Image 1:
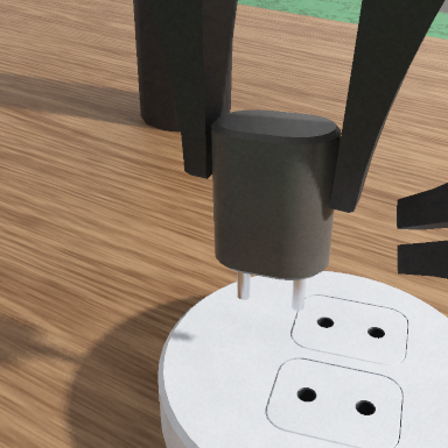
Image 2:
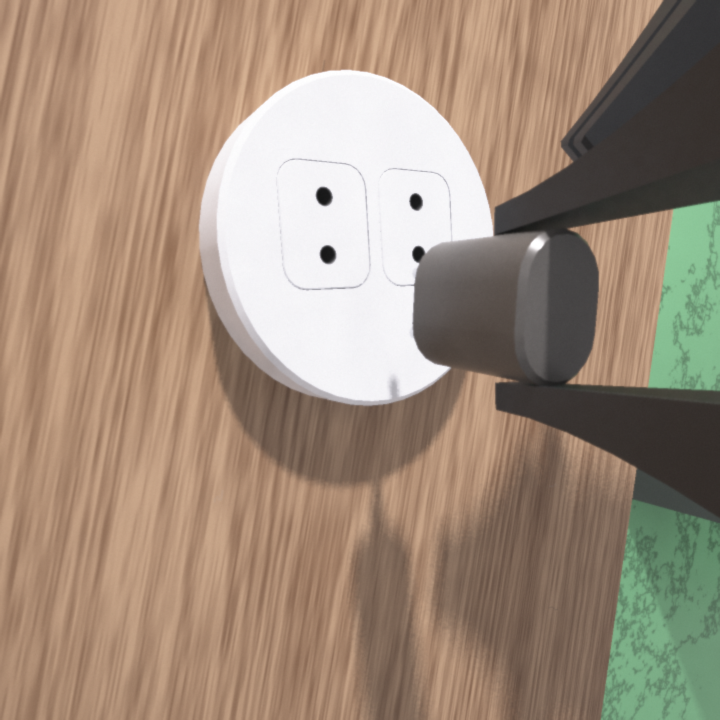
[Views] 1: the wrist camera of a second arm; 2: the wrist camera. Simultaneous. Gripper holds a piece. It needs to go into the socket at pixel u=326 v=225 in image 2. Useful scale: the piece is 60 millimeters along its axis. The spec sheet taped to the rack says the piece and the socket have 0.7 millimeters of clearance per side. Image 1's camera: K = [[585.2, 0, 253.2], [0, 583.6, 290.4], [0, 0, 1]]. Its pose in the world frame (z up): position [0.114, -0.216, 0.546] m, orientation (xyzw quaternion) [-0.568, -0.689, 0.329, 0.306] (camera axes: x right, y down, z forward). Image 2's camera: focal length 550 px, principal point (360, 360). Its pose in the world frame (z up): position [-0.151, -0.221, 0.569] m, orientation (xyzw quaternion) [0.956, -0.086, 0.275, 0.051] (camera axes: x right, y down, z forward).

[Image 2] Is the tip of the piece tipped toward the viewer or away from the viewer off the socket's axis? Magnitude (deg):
Away, 4.5 degrees

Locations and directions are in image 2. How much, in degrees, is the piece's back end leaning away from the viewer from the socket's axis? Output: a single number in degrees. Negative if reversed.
-4.5

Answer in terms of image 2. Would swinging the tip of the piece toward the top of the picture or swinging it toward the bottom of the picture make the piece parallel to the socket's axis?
Down

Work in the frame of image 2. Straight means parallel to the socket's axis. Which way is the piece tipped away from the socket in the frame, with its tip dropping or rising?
rising

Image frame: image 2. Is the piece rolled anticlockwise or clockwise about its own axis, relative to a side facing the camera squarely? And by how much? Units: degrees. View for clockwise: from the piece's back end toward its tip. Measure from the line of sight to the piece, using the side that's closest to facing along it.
Anticlockwise, 0.1 degrees

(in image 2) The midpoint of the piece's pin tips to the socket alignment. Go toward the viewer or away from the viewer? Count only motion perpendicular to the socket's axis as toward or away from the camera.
Toward

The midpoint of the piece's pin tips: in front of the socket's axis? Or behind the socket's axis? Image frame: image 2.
Behind

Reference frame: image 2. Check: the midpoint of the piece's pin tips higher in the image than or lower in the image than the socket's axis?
Lower

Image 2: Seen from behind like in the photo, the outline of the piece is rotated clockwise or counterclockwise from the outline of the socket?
clockwise

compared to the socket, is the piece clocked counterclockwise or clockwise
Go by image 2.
clockwise
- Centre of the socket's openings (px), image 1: (350, 327)
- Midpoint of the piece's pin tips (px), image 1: (270, 302)
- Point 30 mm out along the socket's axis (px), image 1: (363, 260)
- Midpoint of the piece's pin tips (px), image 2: (415, 303)
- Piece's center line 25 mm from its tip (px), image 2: (464, 305)
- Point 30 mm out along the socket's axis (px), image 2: (377, 209)
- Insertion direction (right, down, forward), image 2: [-0.54, -0.05, 0.84]
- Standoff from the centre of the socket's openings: 19.9 mm
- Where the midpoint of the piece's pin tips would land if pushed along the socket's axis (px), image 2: (380, 305)
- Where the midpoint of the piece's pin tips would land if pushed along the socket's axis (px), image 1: (266, 347)

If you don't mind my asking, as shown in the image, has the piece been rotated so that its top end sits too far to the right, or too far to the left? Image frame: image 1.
Its top end sits 2.9° too far to the left.

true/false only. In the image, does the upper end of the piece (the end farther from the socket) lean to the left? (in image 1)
true
